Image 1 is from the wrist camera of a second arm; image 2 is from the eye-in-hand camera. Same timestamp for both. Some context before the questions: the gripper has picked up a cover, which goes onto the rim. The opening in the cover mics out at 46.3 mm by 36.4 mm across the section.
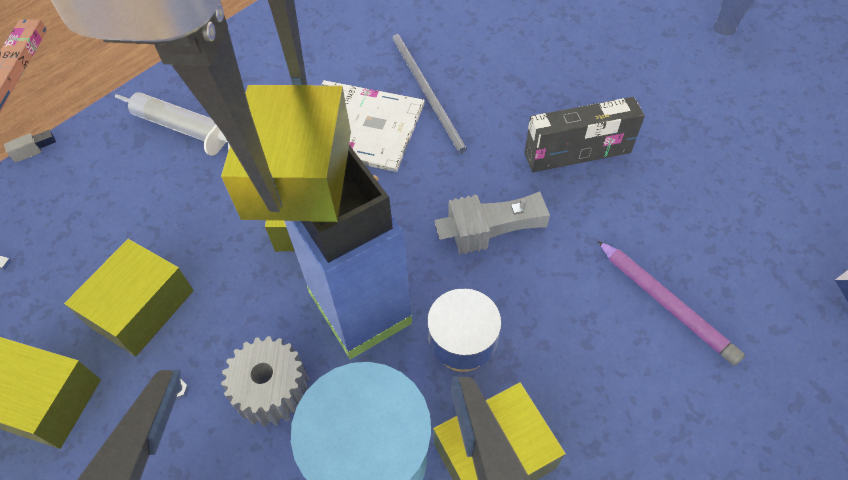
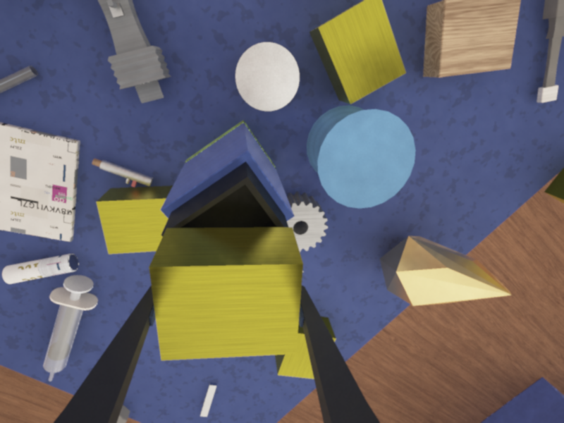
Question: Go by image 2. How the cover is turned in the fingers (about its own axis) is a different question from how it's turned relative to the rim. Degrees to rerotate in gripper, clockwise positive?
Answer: +3°

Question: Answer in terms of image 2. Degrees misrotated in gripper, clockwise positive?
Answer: -3°

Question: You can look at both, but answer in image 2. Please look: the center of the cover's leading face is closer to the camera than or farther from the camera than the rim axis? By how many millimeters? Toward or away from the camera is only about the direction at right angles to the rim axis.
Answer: 13.4 mm farther

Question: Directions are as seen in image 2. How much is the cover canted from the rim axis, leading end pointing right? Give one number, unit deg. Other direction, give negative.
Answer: +1

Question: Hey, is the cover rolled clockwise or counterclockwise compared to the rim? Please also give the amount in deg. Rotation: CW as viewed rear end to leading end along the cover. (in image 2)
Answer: 35° clockwise

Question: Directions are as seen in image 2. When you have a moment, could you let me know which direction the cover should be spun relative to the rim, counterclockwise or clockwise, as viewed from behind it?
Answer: Counterclockwise

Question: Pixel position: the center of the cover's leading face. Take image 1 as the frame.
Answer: (298, 174)

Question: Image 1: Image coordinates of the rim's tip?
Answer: (330, 180)

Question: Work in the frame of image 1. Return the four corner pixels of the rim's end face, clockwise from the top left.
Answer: (274, 165), (341, 133), (389, 196), (319, 232)

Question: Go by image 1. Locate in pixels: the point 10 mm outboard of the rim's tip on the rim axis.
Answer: (327, 166)

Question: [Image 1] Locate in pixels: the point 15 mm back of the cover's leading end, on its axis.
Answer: (291, 151)

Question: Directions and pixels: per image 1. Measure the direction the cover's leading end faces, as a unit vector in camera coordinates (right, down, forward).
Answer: [0.04, 0.57, 0.82]

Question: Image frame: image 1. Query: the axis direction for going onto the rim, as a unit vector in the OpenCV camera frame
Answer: [0.03, 0.55, 0.83]

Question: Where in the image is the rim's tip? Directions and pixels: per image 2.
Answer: (228, 236)

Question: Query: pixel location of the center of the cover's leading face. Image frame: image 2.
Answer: (231, 269)

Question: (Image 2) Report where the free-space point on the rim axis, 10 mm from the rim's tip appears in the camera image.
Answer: (228, 247)

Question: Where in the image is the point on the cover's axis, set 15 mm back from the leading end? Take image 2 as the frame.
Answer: (230, 290)

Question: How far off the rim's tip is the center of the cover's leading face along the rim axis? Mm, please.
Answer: 5.4 mm

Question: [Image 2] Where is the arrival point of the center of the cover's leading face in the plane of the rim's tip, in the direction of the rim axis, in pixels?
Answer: (231, 263)

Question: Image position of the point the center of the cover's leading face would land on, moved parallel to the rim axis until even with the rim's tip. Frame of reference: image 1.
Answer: (300, 182)
